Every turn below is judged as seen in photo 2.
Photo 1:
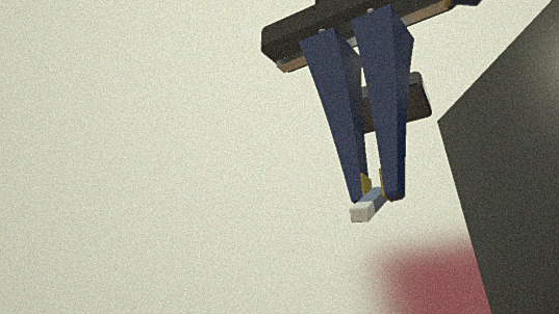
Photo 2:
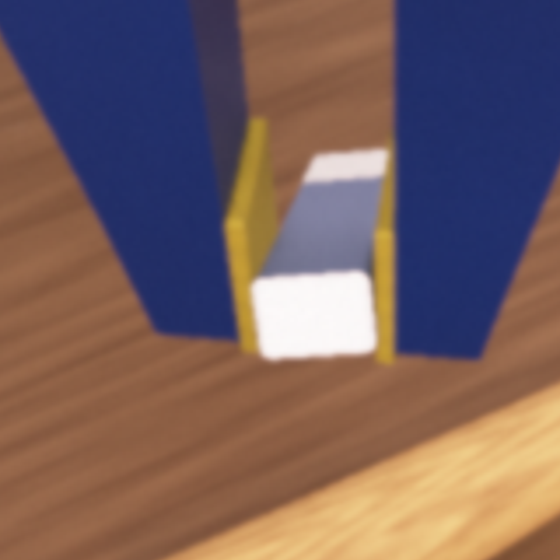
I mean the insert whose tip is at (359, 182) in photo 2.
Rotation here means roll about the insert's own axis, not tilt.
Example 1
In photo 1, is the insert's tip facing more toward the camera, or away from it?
Toward
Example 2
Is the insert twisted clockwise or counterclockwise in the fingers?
Counterclockwise
